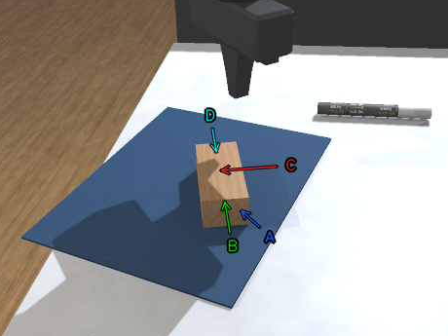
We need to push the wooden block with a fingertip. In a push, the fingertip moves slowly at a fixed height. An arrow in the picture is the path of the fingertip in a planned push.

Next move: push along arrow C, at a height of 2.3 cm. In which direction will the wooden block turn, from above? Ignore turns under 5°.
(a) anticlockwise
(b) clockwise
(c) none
a
